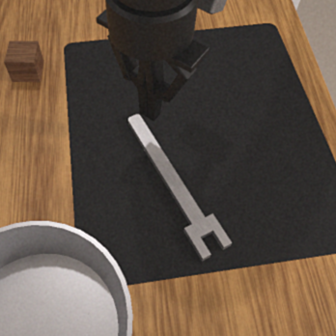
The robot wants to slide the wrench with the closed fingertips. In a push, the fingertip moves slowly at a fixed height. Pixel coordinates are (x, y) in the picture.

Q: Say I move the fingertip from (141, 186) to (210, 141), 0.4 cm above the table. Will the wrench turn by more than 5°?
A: Yes
